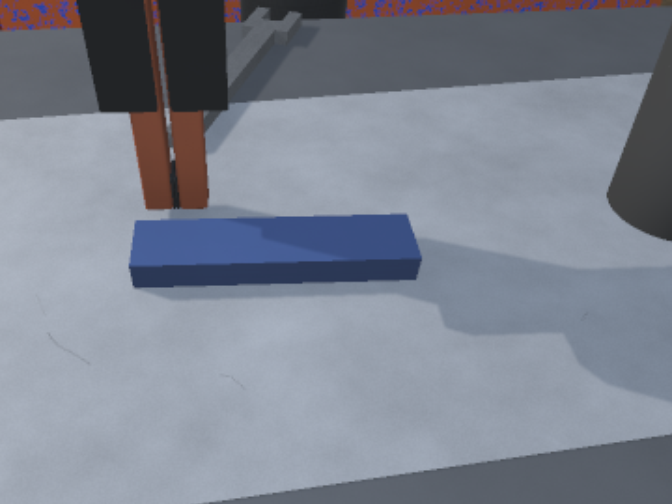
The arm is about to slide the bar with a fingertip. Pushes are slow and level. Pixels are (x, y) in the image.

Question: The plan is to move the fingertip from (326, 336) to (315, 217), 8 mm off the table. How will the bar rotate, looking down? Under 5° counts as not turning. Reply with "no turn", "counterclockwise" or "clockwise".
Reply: counterclockwise
